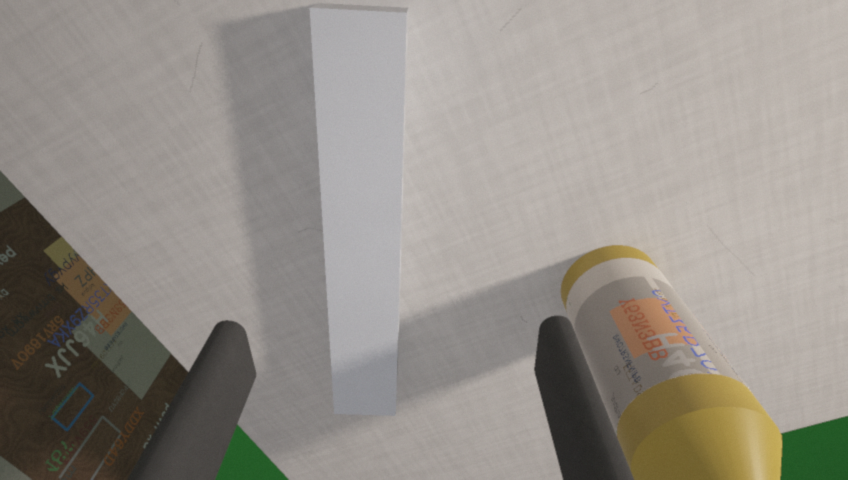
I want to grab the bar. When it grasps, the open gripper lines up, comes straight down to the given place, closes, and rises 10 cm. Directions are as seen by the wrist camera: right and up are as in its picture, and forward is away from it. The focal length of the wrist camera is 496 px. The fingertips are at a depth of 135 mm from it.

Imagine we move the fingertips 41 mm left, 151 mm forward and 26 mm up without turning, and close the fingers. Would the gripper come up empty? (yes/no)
no
